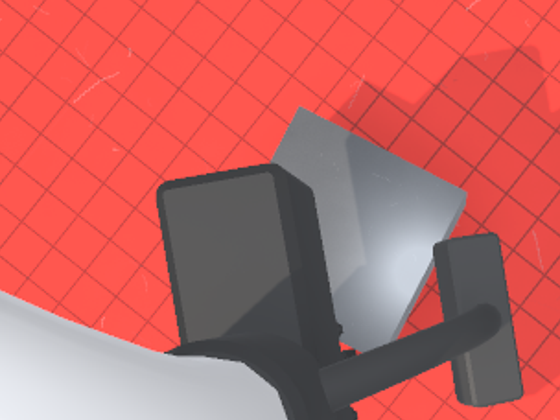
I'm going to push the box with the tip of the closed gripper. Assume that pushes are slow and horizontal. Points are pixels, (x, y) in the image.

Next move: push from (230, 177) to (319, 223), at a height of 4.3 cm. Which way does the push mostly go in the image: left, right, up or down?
right

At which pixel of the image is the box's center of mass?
(347, 237)

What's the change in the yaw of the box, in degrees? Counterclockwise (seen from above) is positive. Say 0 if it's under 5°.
0
